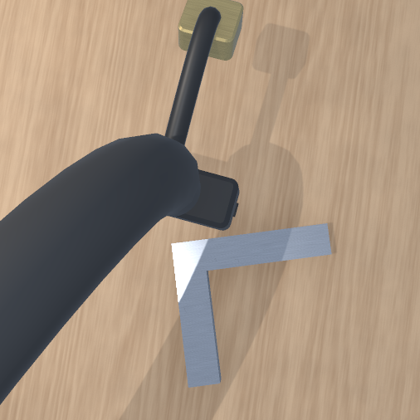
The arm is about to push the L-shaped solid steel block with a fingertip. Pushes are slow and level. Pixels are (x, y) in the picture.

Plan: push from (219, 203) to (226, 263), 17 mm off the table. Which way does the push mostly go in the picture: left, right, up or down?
down

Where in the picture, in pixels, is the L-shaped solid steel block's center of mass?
(229, 281)

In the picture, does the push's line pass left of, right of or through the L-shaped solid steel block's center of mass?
Through it

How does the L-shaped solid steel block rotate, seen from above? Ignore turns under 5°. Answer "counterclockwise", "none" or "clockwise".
none
